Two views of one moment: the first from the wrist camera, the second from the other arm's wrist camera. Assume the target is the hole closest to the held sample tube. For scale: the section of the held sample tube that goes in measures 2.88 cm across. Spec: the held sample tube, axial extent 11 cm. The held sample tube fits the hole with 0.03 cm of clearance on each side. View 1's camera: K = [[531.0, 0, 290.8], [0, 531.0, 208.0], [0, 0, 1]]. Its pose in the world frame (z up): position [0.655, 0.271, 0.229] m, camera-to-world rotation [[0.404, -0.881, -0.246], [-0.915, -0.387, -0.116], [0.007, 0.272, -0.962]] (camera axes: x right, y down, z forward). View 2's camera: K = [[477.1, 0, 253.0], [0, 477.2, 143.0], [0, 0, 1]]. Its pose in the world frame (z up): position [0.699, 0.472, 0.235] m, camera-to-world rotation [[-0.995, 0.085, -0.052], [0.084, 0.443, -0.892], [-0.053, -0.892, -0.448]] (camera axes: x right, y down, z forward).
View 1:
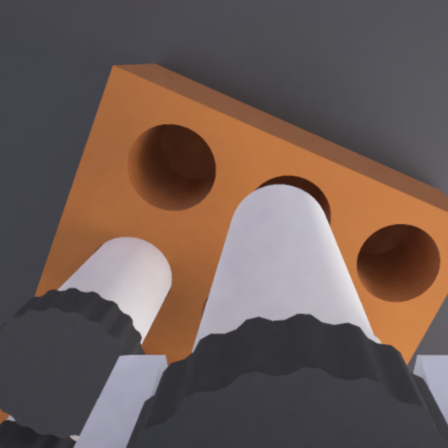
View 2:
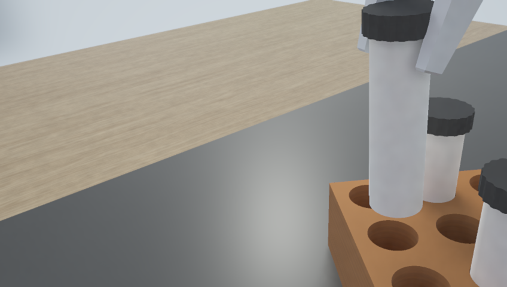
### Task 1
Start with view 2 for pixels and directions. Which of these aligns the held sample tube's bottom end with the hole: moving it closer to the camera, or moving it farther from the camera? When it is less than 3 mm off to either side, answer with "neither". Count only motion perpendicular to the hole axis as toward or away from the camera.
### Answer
farther

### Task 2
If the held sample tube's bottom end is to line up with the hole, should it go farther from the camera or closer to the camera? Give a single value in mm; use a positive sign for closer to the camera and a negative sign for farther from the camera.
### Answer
-4.0

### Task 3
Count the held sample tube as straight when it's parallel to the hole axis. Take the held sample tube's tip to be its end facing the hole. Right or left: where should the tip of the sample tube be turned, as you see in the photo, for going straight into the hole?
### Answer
left
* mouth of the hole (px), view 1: [288, 217]
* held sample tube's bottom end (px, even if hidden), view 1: [279, 231]
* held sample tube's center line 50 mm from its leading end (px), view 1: [282, 296]
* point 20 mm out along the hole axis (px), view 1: [288, 236]
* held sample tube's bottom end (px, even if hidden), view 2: [395, 204]
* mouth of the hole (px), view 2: [392, 234]
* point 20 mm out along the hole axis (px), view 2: [395, 206]
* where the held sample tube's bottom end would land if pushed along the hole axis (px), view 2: [392, 238]
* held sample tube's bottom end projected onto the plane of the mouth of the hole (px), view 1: [280, 209]

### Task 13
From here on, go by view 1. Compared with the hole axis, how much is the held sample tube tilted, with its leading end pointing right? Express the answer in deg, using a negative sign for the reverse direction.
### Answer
-2

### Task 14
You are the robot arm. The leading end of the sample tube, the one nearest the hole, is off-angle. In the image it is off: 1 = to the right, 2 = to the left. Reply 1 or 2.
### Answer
2
